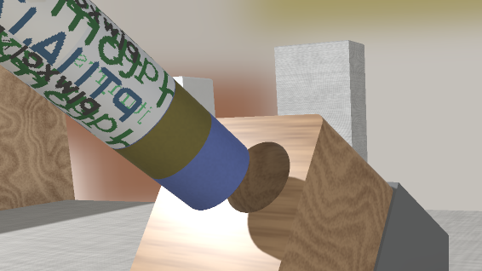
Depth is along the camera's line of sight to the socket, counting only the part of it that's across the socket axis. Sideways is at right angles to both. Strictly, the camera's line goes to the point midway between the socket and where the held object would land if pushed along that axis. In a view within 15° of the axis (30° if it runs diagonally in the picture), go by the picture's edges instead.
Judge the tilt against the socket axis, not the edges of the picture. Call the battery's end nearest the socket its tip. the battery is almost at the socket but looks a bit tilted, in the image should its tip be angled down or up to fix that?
its tip should be angled up.

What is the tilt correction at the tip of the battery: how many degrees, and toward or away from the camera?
7.8° away from the camera

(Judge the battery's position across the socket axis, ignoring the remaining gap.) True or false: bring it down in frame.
False

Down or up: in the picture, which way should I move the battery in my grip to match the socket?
up

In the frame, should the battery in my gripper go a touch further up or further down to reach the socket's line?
up
